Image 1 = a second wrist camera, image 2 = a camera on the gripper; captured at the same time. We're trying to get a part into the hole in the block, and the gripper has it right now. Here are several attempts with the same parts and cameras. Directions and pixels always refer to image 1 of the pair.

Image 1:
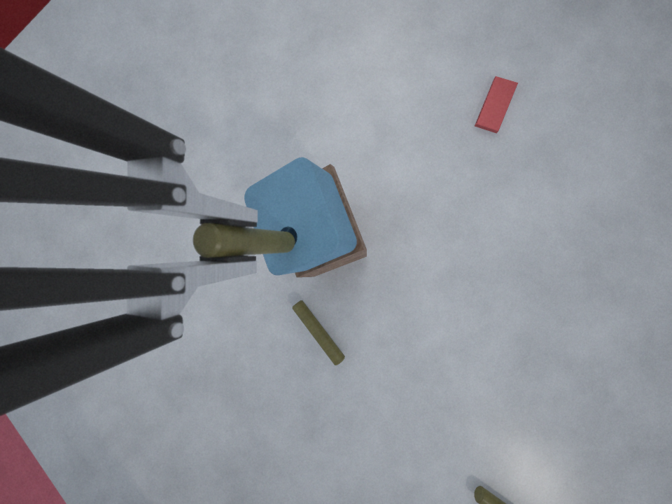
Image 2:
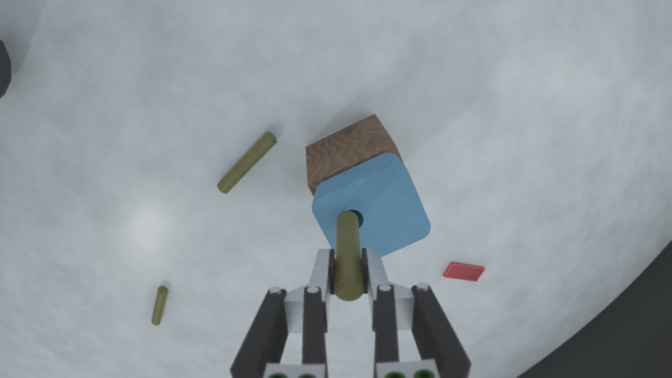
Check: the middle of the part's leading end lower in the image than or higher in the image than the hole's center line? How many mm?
3.3 mm lower
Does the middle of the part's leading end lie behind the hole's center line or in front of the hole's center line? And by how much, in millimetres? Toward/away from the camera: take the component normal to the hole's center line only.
0.7 mm behind
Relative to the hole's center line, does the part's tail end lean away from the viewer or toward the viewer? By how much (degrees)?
6° toward
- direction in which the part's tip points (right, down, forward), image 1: [0.26, -0.02, 0.97]

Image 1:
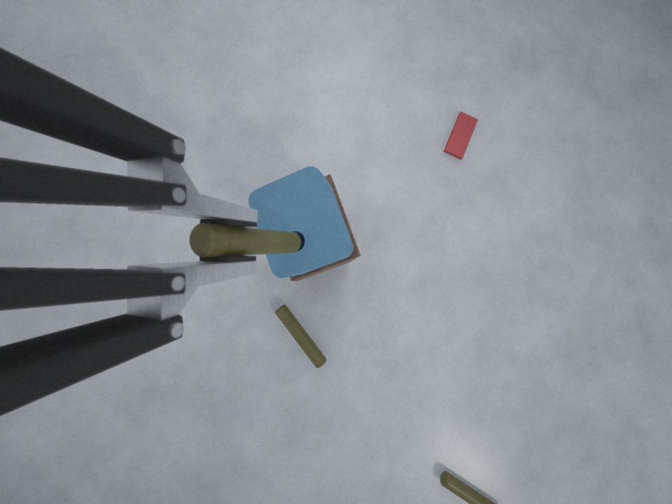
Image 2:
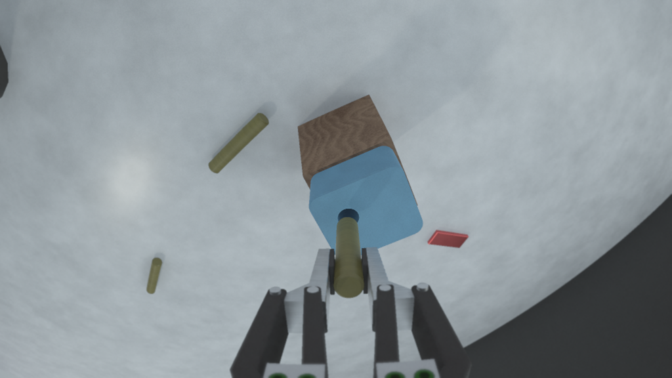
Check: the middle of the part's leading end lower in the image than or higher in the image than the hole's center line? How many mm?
1.0 mm lower
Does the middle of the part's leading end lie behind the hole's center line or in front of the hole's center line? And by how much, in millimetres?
1.5 mm in front
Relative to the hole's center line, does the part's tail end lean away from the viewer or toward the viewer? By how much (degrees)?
10° away
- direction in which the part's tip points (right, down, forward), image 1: [0.35, -0.02, 0.94]

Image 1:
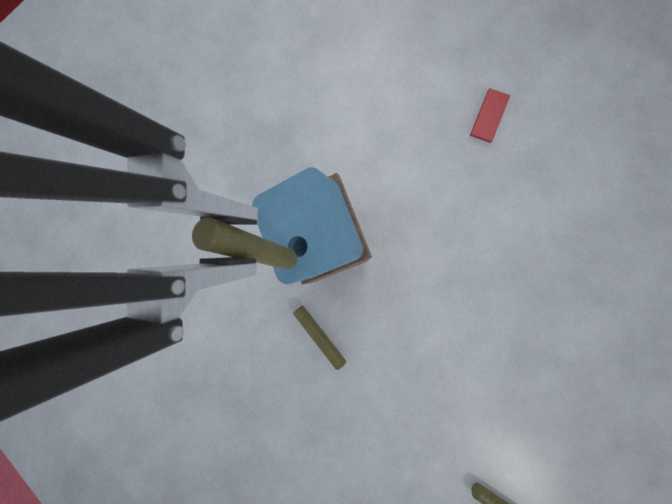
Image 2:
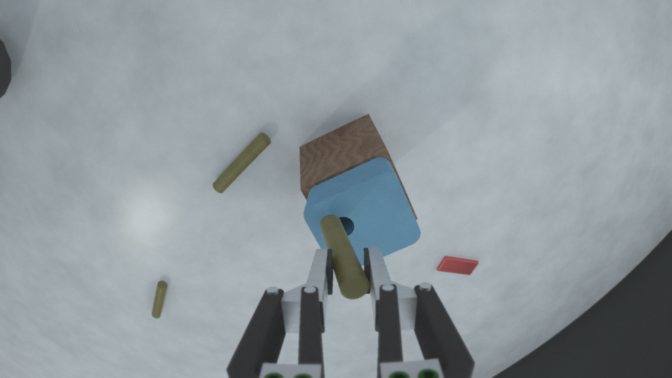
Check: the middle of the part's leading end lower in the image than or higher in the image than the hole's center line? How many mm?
7.9 mm lower
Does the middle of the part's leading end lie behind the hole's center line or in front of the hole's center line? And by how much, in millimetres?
5.1 mm behind
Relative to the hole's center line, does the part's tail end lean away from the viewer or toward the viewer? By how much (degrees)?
1° toward
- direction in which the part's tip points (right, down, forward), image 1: [0.29, 0.17, 0.94]

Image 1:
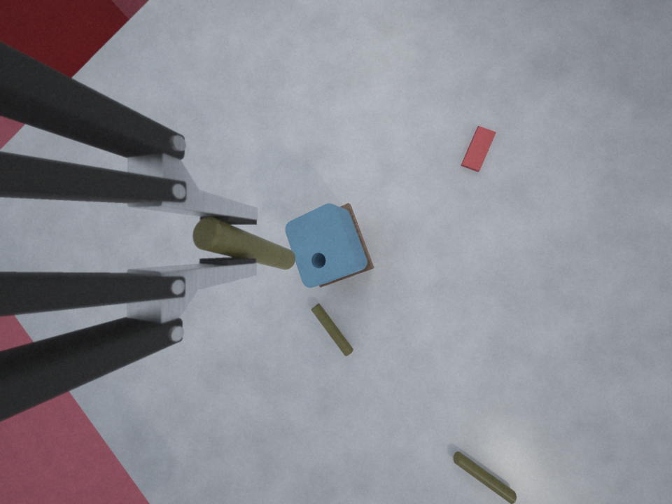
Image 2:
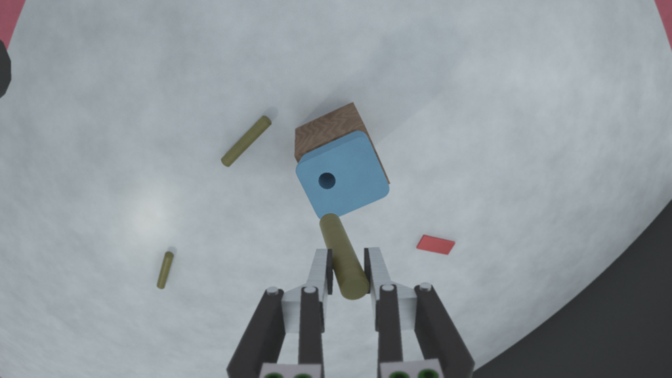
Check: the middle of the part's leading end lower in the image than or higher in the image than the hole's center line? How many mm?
3.2 mm higher
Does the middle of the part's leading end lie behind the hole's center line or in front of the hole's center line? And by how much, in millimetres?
9.5 mm in front
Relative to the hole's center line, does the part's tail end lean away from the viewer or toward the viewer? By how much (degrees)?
6° toward
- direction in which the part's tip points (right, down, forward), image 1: [0.27, 0.17, 0.95]

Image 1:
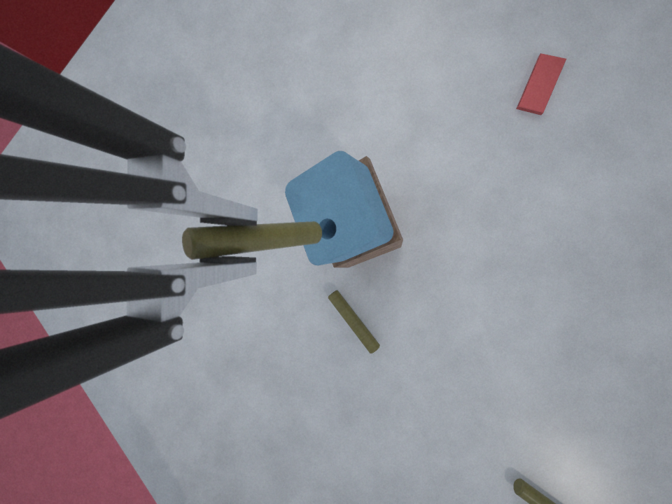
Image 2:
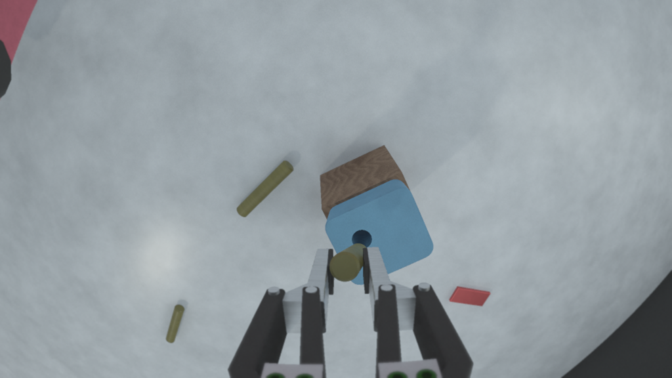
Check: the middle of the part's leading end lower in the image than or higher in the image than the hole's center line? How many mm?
2.6 mm lower
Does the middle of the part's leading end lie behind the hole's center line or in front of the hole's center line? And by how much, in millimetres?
3.3 mm in front
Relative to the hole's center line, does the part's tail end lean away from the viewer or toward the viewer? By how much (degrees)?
16° away
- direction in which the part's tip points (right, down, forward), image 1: [0.68, -0.12, 0.73]

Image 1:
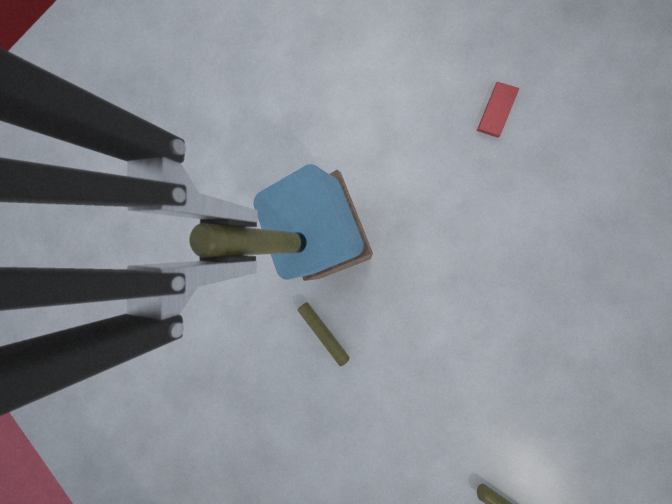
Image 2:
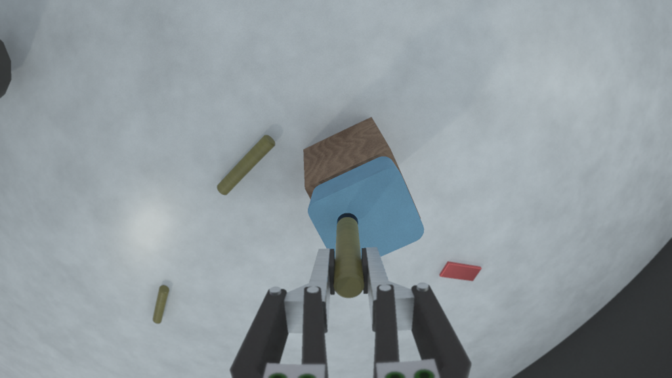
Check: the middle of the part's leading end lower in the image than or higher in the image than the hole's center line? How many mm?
0.1 mm lower
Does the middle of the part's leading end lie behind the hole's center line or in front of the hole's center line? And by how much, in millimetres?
0.0 mm
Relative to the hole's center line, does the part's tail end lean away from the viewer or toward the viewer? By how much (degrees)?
0°
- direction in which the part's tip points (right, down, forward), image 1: [0.35, -0.02, 0.94]
